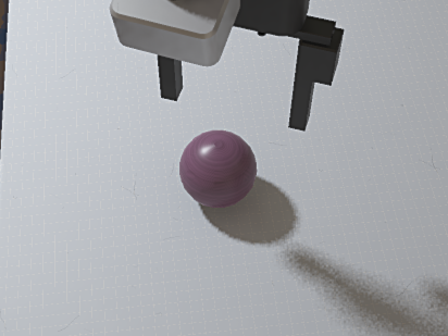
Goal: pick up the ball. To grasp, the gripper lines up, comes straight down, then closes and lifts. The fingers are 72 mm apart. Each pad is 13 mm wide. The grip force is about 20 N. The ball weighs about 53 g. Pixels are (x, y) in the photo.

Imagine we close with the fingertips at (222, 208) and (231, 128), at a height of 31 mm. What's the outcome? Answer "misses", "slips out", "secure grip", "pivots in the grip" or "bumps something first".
secure grip
